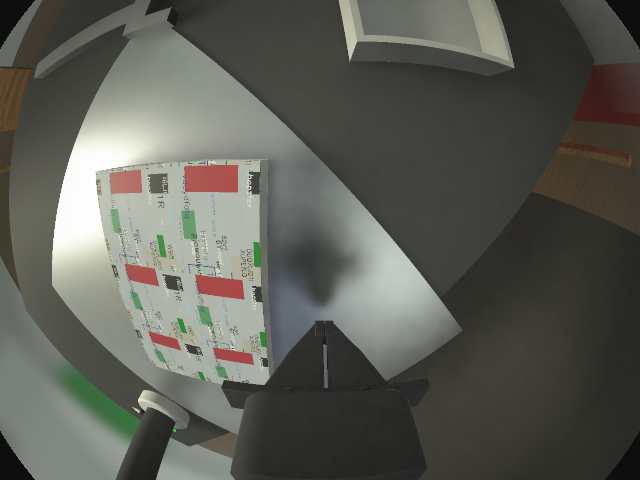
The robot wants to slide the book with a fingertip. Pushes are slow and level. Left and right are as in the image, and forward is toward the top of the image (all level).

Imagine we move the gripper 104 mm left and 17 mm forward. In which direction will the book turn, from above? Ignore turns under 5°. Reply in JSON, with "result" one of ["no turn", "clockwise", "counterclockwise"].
{"result": "no turn"}

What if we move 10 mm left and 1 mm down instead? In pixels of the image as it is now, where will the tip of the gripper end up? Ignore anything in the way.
(309, 324)

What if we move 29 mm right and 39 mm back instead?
(359, 358)
